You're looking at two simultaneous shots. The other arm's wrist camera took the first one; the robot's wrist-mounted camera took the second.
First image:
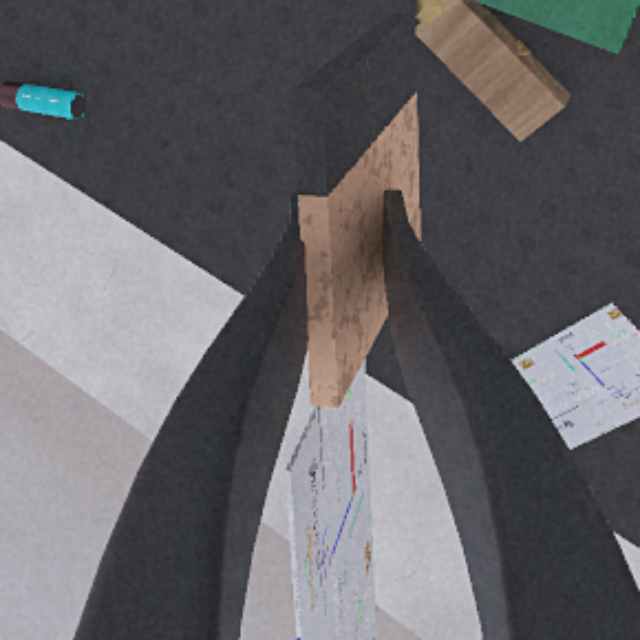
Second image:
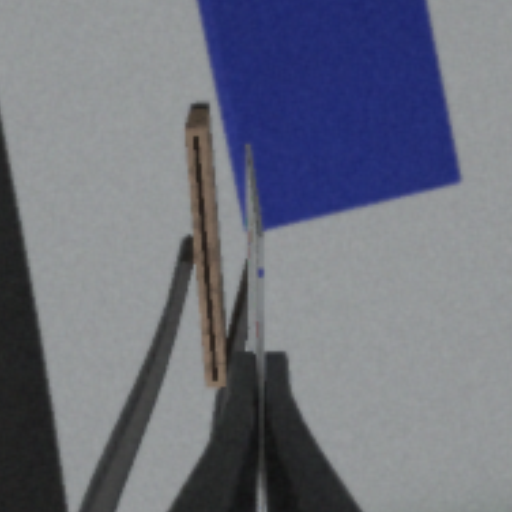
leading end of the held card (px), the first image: (329, 379)
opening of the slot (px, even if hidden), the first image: (373, 319)
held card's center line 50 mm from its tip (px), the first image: (340, 597)
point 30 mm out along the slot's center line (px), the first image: (379, 460)
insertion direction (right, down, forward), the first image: [-0.05, -0.96, -0.27]
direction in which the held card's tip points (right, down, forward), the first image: [-0.05, -0.96, -0.27]
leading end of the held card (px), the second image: (249, 275)
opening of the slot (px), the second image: (205, 261)
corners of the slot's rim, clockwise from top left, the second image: (193, 141), (199, 140), (217, 376), (212, 376)
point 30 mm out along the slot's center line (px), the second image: (203, 297)
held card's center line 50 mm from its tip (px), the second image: (255, 350)
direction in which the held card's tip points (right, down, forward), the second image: [0.00, -0.22, 0.97]
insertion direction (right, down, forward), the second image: [0.00, -0.22, 0.97]
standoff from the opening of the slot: 13.5 mm
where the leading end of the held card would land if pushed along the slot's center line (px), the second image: (248, 260)
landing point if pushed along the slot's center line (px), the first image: (325, 315)
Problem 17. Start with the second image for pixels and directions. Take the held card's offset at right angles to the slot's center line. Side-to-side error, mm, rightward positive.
9.1 mm
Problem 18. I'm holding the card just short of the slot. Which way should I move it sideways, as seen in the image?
Left.
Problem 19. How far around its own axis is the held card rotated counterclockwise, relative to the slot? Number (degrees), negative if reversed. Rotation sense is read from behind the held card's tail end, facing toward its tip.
-3
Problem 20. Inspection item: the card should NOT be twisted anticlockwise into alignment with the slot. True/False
False
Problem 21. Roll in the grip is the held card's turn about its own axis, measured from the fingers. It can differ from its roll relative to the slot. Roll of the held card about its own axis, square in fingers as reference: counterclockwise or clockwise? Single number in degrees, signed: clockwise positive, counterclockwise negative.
0
